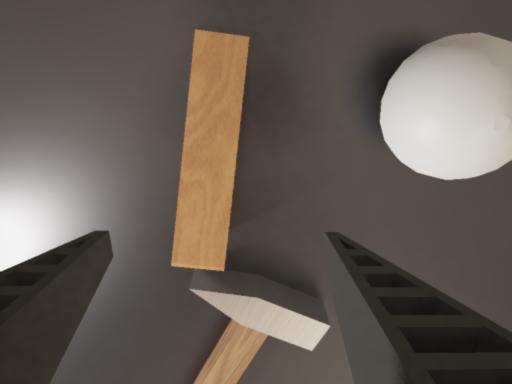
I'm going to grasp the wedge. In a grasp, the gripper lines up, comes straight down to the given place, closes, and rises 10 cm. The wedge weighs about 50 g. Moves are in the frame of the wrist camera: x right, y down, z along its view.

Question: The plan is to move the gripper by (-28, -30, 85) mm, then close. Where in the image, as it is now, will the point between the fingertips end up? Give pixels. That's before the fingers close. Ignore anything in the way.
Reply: (186, 169)

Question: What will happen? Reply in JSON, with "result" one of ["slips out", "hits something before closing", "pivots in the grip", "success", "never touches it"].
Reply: {"result": "success"}
